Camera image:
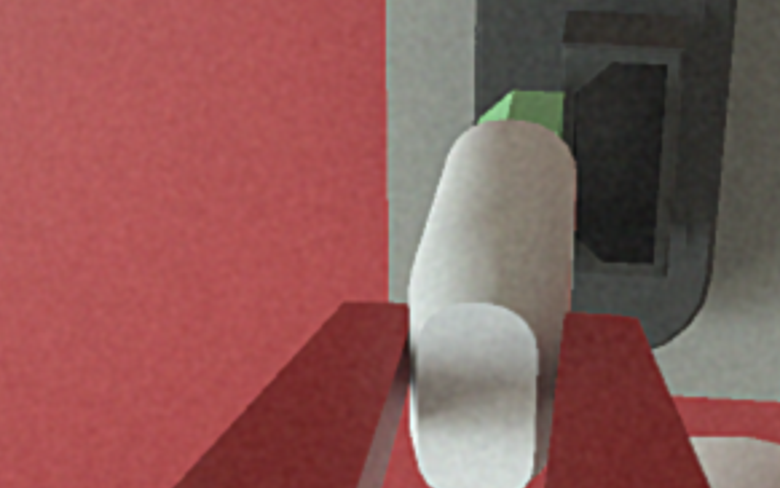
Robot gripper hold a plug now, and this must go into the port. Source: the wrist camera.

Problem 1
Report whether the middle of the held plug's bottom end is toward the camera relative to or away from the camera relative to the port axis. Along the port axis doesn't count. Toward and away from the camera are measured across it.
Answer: away

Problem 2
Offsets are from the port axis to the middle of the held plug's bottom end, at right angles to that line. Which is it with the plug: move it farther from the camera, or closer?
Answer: Move it closer to the camera, 2 mm.

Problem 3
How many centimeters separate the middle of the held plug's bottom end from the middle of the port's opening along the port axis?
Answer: 0.4 cm

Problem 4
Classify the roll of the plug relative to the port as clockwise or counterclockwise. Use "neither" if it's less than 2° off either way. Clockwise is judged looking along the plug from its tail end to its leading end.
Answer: neither

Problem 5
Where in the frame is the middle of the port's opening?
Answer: (616, 165)

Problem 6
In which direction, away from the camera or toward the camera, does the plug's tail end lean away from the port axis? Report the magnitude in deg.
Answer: away, 1°

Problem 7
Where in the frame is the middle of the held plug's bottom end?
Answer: (519, 189)

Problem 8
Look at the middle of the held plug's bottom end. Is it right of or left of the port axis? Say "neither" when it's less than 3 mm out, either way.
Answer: left

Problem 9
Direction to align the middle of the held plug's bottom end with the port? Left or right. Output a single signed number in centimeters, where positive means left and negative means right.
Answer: -0.8

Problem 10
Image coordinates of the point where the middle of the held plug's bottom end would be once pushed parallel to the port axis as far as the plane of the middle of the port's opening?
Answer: (522, 173)

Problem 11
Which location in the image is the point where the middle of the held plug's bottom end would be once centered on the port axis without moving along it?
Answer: (615, 181)

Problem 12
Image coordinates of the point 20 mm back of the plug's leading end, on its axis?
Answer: (500, 287)
